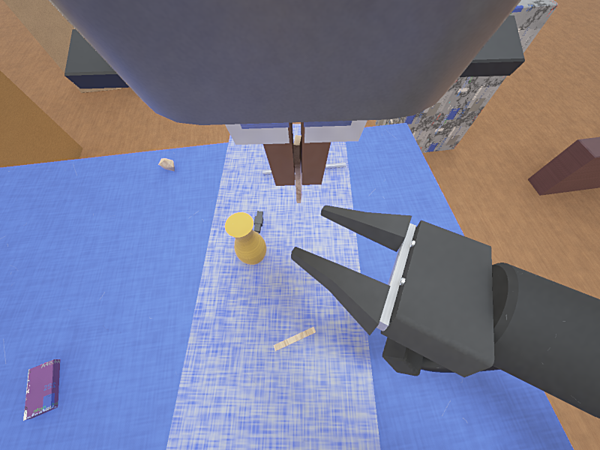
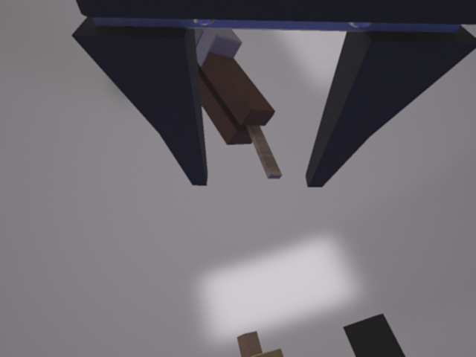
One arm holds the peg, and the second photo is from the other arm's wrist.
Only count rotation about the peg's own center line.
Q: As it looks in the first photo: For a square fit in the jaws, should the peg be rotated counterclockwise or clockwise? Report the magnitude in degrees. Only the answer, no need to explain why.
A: counterclockwise, 9°
